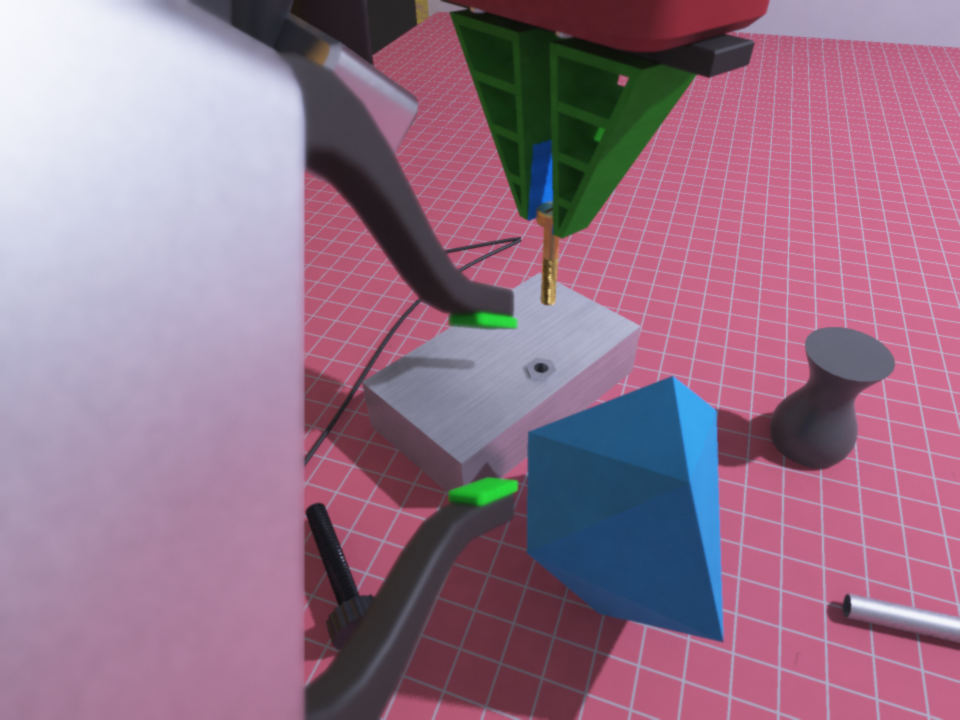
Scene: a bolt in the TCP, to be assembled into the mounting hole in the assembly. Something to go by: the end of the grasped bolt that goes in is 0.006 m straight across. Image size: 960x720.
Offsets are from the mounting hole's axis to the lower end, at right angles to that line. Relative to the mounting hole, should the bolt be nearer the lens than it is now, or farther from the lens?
Nearer

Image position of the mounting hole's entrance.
(541, 367)

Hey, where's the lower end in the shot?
(547, 301)

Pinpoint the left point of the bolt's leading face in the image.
(540, 301)

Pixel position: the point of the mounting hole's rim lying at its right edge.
(548, 368)

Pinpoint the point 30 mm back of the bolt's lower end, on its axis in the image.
(551, 234)

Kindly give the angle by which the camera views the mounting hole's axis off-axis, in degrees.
47°

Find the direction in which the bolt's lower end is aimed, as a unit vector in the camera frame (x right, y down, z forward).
[0.03, 0.74, 0.67]

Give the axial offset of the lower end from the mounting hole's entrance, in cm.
3.41 cm

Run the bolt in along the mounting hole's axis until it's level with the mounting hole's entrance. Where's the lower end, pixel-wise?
(544, 365)

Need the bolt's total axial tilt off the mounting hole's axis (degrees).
0°
